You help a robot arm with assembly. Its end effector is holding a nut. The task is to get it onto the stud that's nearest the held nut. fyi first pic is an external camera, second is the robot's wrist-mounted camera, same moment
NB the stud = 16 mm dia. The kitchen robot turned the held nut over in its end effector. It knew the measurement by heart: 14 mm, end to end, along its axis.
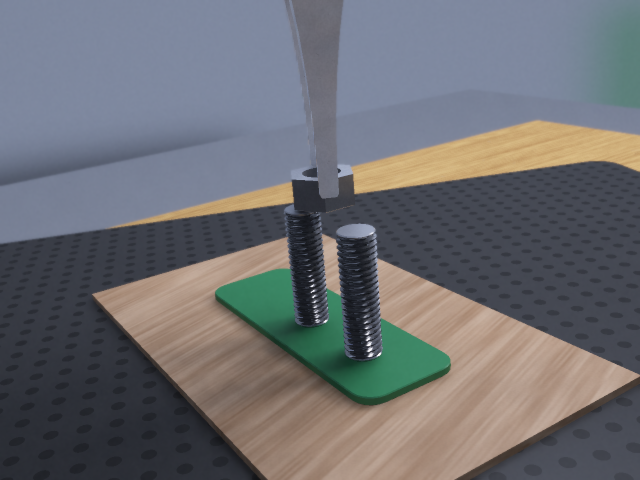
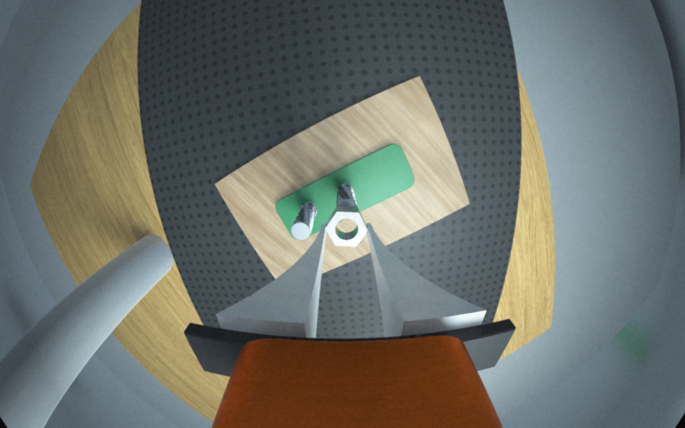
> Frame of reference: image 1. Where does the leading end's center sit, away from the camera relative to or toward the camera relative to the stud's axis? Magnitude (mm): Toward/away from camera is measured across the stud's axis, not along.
away, 0.6 mm
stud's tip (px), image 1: (301, 208)
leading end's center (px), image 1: (323, 202)
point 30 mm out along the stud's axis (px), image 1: (295, 139)
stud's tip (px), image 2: (346, 209)
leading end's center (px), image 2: (346, 222)
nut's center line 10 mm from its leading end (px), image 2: (346, 227)
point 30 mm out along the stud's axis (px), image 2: (347, 224)
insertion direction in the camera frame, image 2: [0.00, -0.29, 0.96]
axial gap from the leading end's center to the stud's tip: 1.4 mm
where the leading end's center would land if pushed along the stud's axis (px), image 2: (346, 221)
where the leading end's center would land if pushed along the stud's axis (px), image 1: (324, 205)
